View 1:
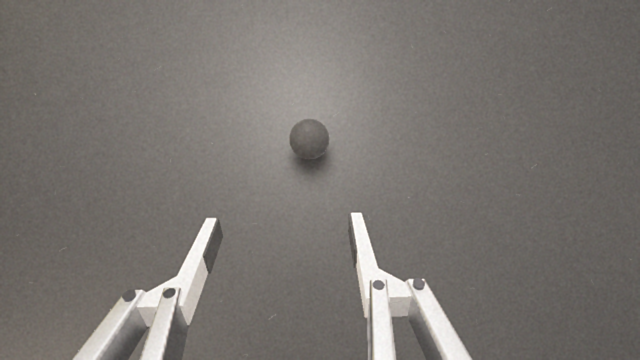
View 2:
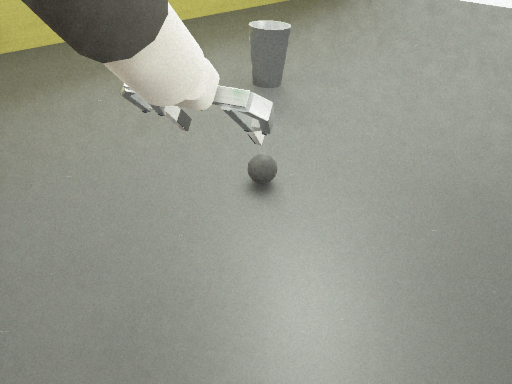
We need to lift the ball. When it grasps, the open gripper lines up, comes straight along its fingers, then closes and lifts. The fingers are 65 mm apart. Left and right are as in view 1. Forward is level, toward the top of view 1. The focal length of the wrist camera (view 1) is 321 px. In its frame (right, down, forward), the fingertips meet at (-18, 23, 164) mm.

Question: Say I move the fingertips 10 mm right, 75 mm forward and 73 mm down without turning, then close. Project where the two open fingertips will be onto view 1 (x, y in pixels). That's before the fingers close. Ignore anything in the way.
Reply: (269, 148) and (351, 145)

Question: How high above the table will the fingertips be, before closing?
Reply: 12 mm

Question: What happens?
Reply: It's held firmly, and lifts cleanly.

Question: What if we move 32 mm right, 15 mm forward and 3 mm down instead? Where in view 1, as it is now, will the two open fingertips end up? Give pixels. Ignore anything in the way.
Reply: (286, 200) and (407, 195)

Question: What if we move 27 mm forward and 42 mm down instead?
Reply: (244, 197) and (342, 193)
